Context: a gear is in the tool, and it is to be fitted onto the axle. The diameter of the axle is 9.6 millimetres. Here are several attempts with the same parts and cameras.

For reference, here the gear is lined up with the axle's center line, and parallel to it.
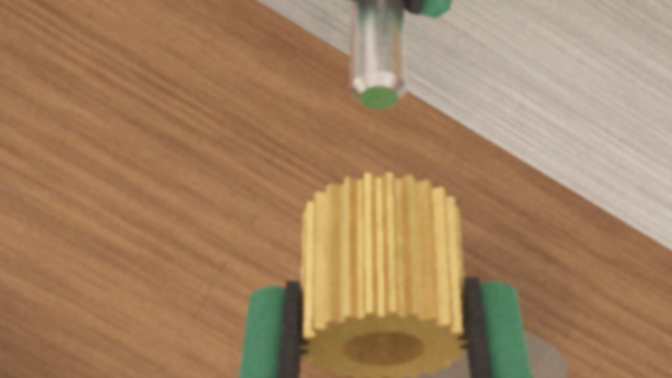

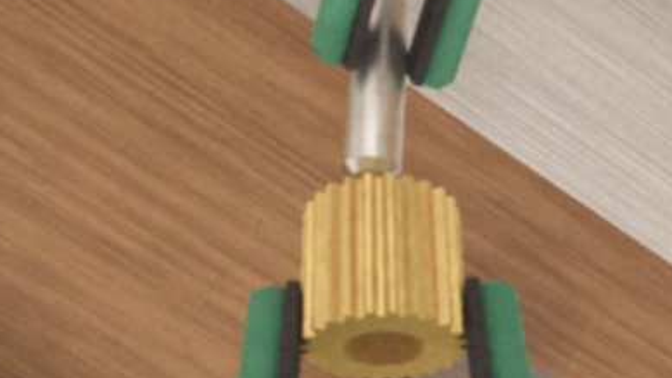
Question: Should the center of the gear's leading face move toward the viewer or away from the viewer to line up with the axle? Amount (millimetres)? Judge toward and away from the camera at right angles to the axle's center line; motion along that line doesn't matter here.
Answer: away, 2.0 mm
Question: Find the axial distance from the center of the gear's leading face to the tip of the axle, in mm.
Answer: 7.6 mm

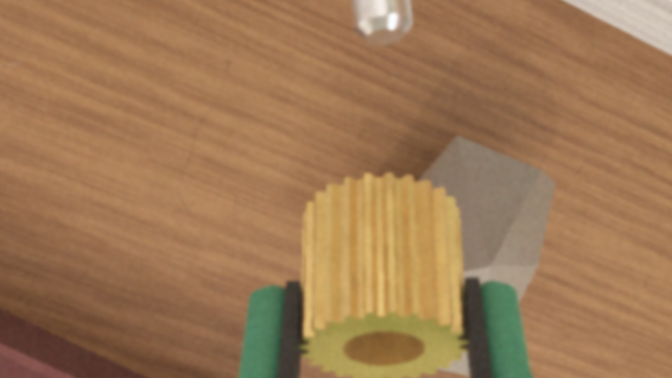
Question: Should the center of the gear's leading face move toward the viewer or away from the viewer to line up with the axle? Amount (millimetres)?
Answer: toward, 0.6 mm
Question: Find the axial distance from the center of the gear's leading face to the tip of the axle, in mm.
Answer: 29.2 mm
